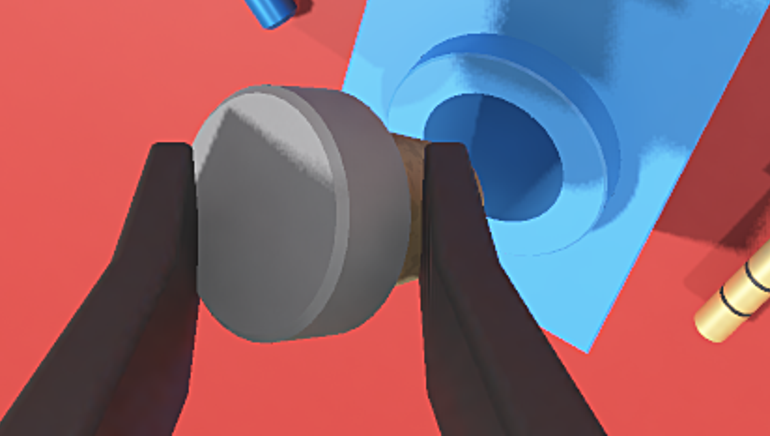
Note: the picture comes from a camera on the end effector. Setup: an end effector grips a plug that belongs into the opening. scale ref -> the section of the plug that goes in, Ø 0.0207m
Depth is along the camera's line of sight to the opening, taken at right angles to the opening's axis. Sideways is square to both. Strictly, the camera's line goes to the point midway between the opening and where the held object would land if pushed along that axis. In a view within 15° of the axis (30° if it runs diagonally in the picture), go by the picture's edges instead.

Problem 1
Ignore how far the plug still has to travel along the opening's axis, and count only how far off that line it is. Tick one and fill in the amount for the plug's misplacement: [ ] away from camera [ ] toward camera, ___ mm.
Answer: Toward camera, 3.9 mm
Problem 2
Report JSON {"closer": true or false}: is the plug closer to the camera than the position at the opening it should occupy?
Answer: {"closer": true}
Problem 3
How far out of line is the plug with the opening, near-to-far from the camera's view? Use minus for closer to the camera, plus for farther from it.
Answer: -3.9 mm
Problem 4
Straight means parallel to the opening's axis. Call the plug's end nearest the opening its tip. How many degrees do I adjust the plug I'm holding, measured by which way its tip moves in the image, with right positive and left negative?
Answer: -30.4°
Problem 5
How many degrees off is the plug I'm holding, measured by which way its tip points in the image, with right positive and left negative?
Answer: 30.4°
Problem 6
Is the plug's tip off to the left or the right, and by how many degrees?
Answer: The right, 30.4°
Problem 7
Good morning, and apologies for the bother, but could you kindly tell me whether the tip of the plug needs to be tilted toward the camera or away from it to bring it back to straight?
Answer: Toward
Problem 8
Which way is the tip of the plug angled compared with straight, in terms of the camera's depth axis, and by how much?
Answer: Away from the camera, 17.0°
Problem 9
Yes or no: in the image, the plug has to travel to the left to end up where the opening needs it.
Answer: No
